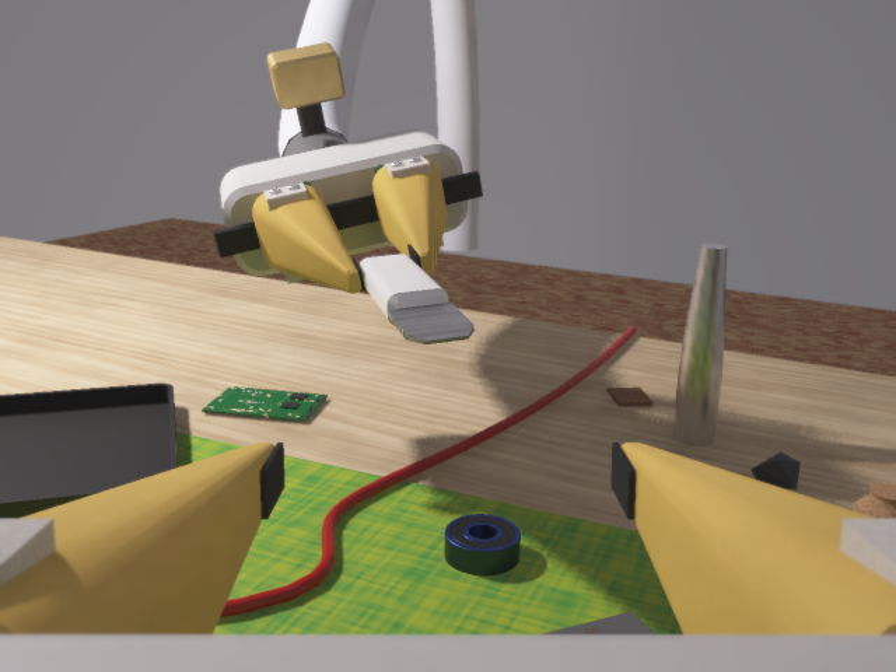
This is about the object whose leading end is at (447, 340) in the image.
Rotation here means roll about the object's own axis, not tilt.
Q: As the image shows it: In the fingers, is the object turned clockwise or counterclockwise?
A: Clockwise
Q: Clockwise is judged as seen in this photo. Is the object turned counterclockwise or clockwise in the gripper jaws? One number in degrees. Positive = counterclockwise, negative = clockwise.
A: -8
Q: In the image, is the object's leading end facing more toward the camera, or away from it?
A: Toward
